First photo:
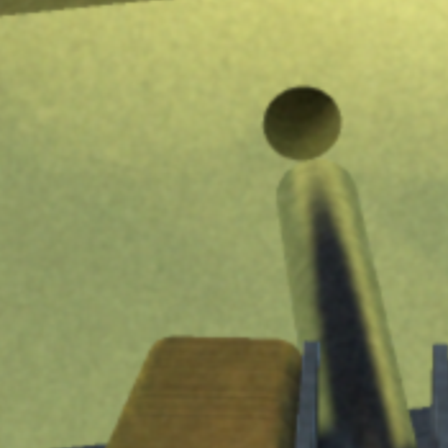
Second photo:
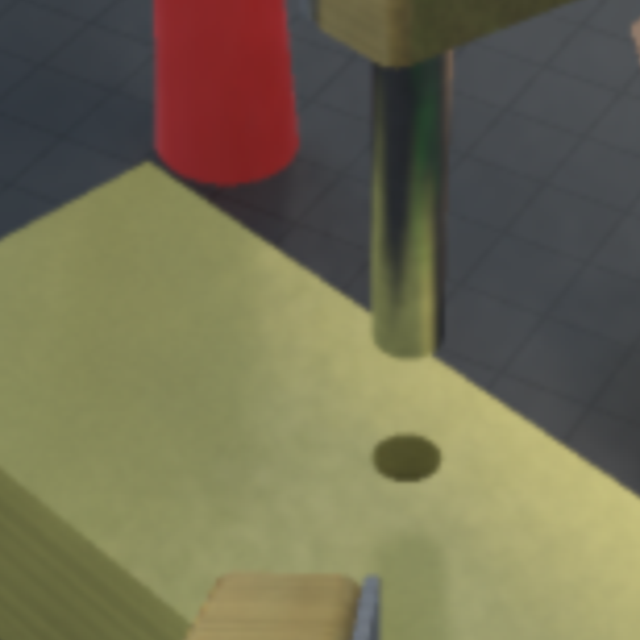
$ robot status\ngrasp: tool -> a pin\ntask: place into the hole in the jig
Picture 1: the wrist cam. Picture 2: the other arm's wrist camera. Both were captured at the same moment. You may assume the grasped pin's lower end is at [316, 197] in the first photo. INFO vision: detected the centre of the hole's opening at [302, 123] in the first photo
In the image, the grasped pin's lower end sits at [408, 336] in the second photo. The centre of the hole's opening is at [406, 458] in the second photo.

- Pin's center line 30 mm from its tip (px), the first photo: [360, 422]
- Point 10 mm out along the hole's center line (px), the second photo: [408, 363]
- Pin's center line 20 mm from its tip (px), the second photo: [411, 113]
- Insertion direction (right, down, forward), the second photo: [-0.05, 0.67, 0.74]
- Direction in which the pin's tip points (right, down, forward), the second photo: [-0.05, 0.67, 0.74]
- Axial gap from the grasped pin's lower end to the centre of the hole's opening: 12.8 mm
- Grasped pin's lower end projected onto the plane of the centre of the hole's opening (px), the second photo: [406, 458]
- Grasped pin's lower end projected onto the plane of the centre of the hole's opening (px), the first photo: [302, 124]
